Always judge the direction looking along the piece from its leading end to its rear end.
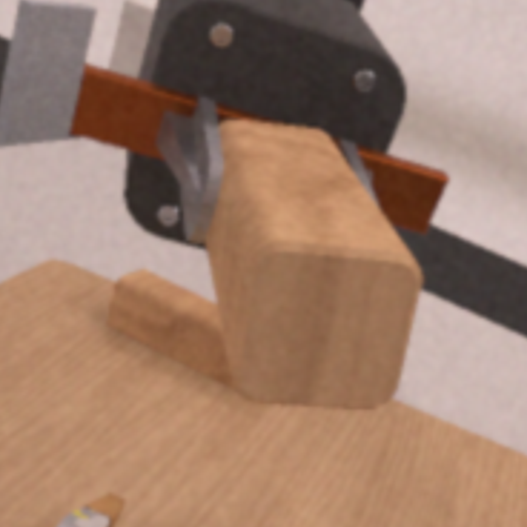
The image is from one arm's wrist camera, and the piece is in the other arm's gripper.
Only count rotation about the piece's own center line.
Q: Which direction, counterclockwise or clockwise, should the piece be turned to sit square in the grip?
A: Clockwise
